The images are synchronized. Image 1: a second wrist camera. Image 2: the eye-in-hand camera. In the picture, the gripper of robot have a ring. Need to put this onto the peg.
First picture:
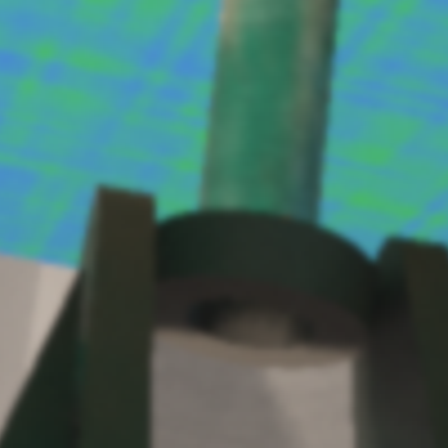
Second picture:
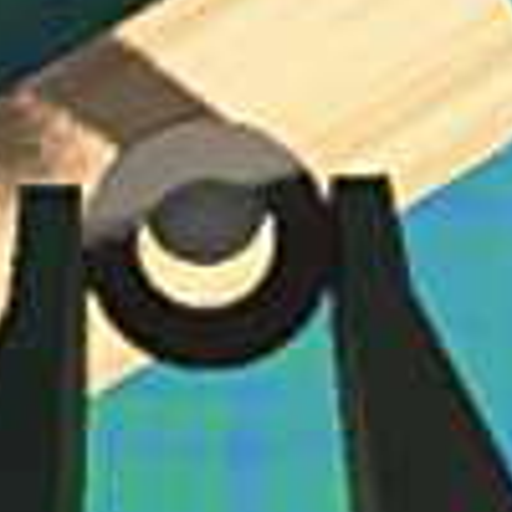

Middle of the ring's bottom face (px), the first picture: (259, 258)
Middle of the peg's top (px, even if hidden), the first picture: (253, 263)
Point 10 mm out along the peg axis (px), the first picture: (241, 371)
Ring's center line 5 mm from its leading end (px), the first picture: (251, 312)
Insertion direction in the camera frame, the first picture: [0.10, -0.93, 0.35]
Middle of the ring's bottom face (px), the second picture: (205, 239)
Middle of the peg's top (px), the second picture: (204, 204)
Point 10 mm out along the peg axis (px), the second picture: (205, 215)
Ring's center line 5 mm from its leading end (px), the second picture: (208, 245)
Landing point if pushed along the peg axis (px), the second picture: (205, 238)
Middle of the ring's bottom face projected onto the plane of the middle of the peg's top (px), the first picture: (260, 251)

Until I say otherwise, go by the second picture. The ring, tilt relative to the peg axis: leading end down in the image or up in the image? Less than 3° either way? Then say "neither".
neither

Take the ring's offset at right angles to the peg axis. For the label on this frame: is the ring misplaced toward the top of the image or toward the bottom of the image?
Bottom

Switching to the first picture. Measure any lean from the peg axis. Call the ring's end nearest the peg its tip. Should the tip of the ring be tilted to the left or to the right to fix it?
The tip should be tilted to the left.

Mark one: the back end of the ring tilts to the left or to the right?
left
